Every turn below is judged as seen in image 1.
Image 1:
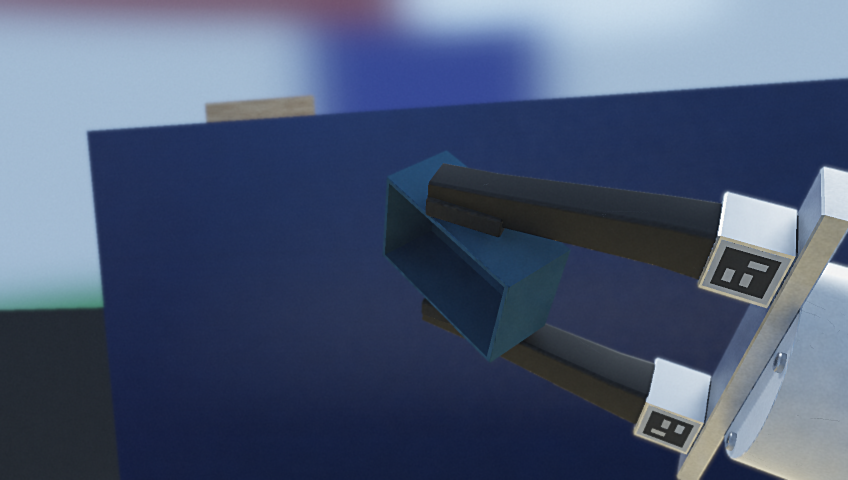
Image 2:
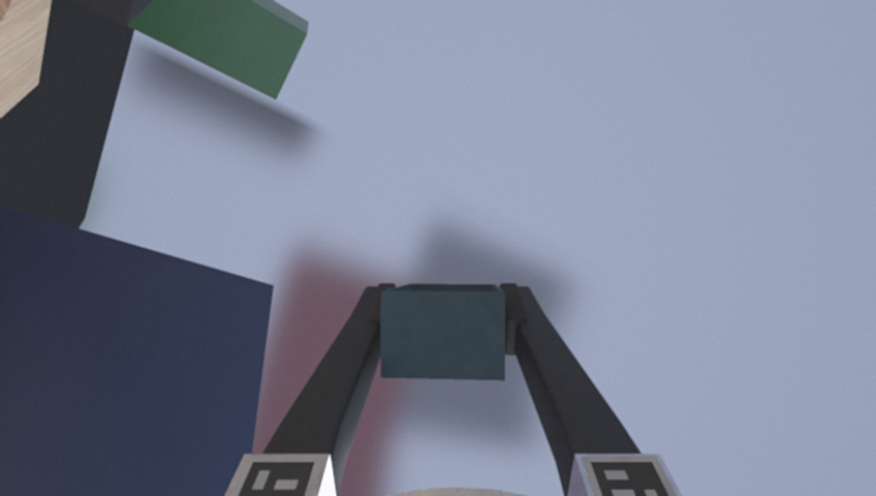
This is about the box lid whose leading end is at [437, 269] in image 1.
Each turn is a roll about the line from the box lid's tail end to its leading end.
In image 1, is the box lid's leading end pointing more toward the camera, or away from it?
toward
